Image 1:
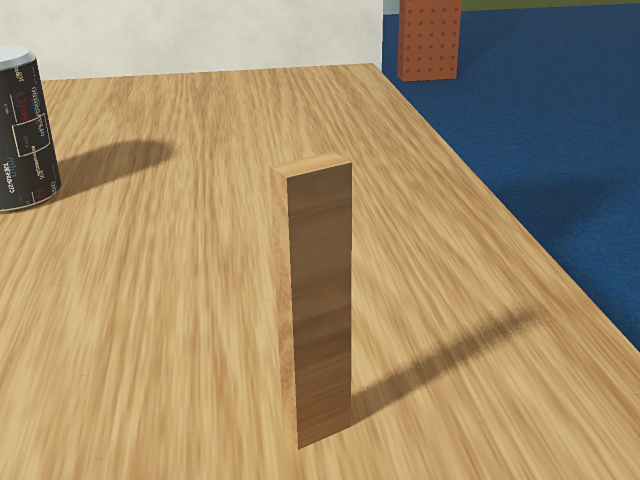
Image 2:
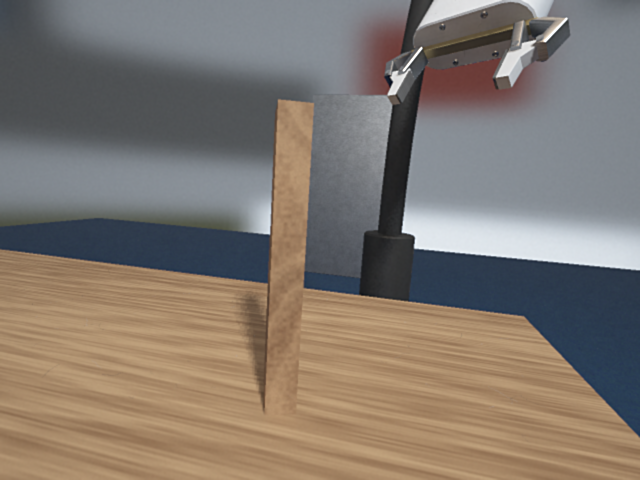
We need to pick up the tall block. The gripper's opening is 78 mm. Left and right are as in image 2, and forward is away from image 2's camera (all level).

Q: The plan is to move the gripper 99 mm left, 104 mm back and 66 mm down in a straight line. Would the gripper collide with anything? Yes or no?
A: No
